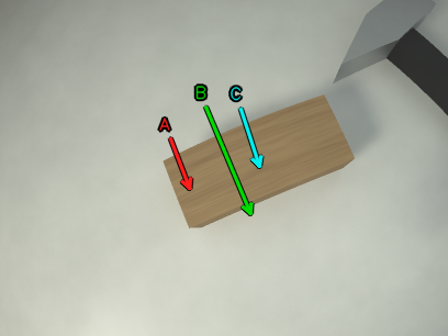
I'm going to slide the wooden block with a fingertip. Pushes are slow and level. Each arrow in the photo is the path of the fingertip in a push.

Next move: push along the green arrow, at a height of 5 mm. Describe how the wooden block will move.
It slides, and turns counterclockwise by about 55° (seen from above).

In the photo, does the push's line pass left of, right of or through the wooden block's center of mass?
Left of it

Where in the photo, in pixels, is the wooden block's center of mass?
(258, 162)

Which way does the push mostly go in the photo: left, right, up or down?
down

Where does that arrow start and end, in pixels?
From (206, 107) to (250, 213)
